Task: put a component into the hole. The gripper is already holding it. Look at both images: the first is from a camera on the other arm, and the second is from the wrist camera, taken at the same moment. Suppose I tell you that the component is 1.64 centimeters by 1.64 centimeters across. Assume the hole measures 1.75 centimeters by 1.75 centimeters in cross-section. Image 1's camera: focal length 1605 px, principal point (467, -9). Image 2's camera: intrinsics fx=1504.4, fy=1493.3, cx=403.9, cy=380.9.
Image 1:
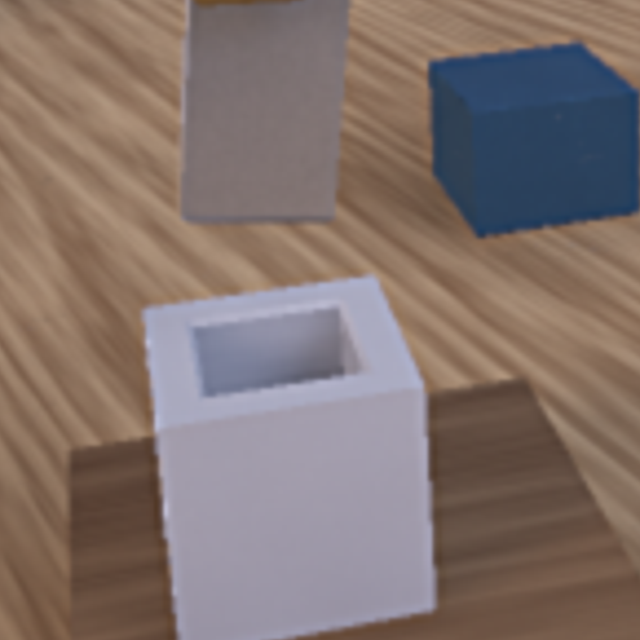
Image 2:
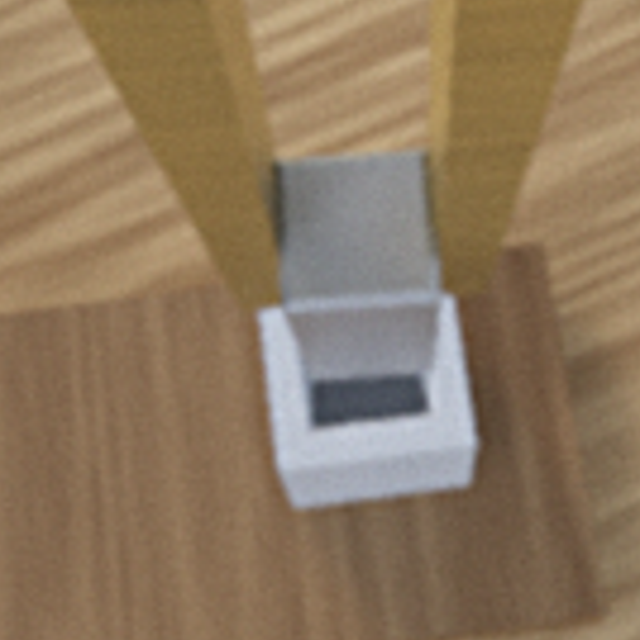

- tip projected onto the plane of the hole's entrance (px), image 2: (372, 356)
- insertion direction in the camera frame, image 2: [0.01, 0.27, 0.96]
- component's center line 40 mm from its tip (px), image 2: (359, 248)
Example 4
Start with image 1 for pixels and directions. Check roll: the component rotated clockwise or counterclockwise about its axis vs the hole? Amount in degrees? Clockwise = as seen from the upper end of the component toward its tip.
clockwise, 4 deg
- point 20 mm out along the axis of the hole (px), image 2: (359, 321)
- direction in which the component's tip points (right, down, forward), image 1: [-0.09, 0.96, 0.25]
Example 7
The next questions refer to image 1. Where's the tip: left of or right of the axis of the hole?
left
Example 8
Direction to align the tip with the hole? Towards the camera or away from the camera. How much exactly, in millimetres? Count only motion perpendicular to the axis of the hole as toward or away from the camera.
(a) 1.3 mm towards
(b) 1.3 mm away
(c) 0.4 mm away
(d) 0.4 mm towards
a
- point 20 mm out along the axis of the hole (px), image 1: (263, 182)
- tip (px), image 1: (253, 196)
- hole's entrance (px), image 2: (364, 364)
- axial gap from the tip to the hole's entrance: 17.8 mm
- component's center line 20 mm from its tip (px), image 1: (263, 25)
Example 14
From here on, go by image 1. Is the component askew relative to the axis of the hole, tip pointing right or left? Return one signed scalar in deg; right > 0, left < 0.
-7
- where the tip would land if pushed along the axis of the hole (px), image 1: (264, 341)
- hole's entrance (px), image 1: (275, 345)
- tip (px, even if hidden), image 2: (369, 318)
